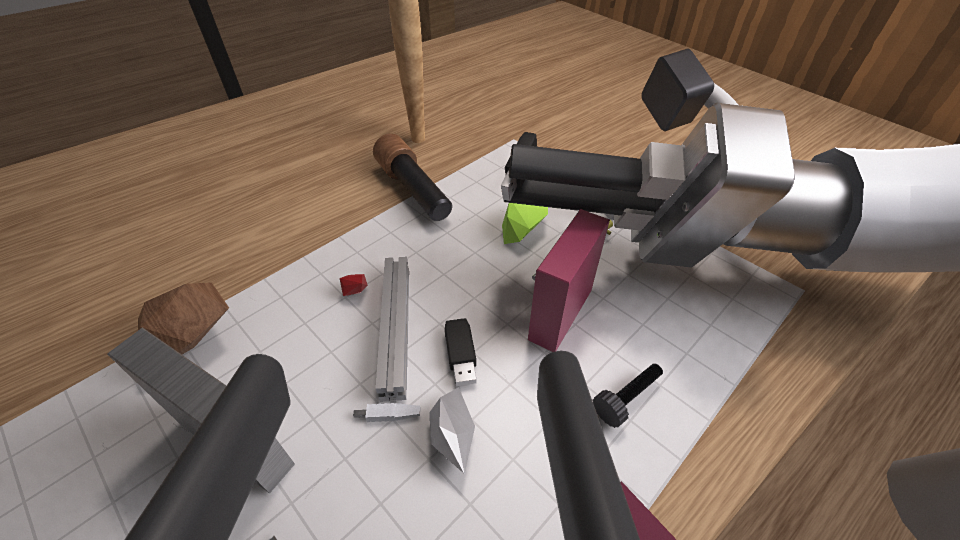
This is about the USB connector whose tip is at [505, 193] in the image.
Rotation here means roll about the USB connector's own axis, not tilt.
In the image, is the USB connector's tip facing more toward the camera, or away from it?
Toward
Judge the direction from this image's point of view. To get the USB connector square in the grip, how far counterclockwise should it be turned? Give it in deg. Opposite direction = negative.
-15.4
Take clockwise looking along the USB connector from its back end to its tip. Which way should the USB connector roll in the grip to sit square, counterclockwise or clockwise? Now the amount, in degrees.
Counterclockwise, 15.4 degrees
